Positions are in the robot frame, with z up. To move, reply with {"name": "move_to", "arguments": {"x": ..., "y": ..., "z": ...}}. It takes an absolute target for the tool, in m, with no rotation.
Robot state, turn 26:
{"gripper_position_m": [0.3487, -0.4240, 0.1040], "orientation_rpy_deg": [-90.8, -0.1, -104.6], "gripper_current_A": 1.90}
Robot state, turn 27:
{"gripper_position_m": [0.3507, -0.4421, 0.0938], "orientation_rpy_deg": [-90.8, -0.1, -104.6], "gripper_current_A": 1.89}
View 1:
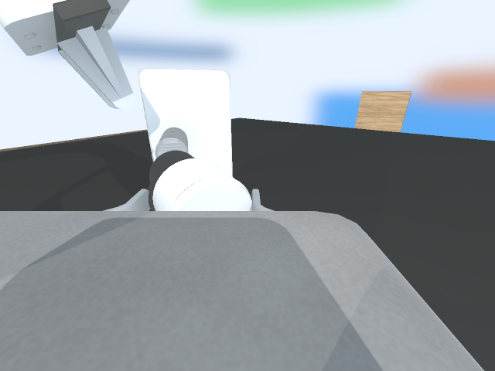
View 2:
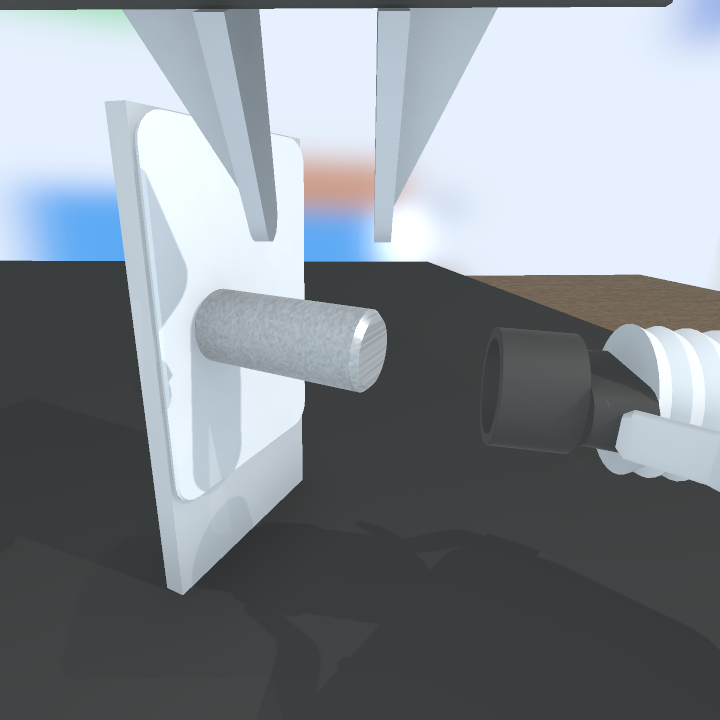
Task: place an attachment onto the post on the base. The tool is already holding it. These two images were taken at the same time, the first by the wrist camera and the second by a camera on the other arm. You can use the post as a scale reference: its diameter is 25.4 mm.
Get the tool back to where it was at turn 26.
{"name": "move_to", "arguments": {"x": 0.3487, "y": -0.4240, "z": 0.1040}}
